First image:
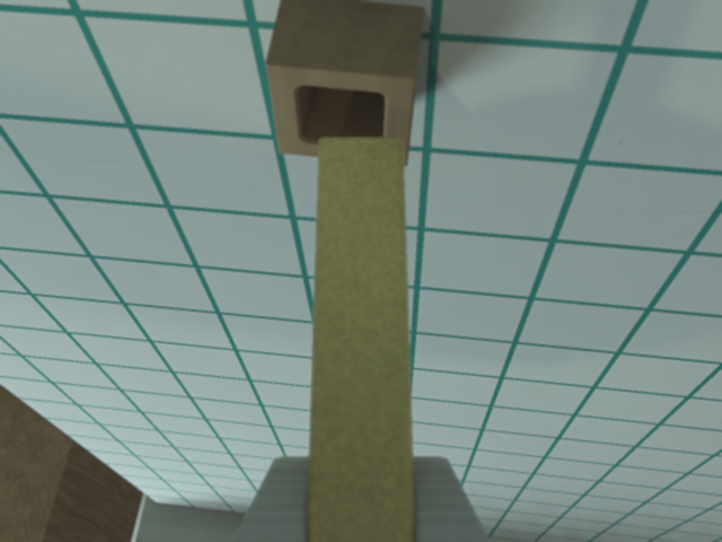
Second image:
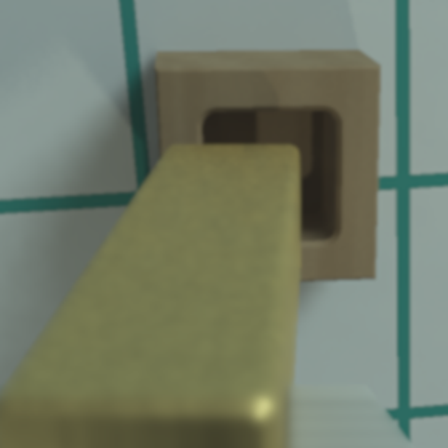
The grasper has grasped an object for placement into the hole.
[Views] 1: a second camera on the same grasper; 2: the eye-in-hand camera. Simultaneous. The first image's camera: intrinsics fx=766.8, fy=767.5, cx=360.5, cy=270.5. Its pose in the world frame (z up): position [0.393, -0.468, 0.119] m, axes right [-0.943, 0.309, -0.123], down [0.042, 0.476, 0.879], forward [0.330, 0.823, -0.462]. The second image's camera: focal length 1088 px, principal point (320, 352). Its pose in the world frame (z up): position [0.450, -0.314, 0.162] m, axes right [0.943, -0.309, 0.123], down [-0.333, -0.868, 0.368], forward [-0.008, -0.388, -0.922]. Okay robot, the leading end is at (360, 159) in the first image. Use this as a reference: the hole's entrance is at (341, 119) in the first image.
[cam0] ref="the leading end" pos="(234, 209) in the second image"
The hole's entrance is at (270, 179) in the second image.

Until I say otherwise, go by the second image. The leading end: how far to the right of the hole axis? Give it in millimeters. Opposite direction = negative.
-6
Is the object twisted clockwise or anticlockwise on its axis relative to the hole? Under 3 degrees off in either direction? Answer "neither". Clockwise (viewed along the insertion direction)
neither
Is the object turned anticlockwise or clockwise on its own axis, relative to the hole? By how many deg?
0 degrees
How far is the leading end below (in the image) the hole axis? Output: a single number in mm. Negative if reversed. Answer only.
1
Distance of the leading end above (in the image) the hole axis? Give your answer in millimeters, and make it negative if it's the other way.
-1
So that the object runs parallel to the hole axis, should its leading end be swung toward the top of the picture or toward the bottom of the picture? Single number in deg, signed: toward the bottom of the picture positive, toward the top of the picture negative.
0
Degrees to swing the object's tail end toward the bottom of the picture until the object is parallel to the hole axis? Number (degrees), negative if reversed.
0
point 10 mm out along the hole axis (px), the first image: (335, 157)
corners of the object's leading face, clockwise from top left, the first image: (322, 136), (399, 136), (396, 180), (325, 180)
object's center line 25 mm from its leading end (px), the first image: (360, 266)
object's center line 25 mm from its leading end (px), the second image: (217, 266)
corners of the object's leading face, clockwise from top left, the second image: (172, 150), (293, 150), (294, 266), (178, 266)
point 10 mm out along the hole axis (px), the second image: (277, 196)
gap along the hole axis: 11 mm
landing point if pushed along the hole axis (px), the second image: (230, 189)
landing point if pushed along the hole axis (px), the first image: (367, 118)
